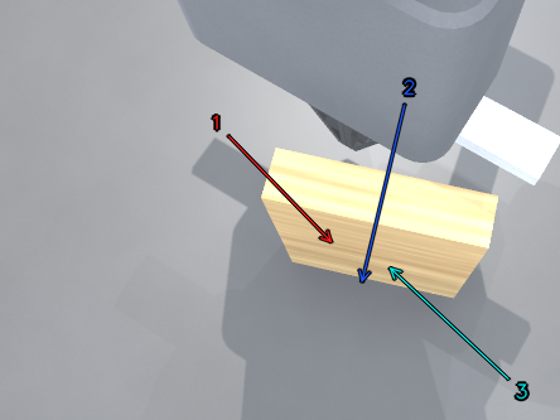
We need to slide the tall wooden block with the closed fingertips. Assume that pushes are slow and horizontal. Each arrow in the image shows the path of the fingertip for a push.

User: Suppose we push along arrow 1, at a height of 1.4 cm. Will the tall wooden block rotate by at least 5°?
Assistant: Yes.
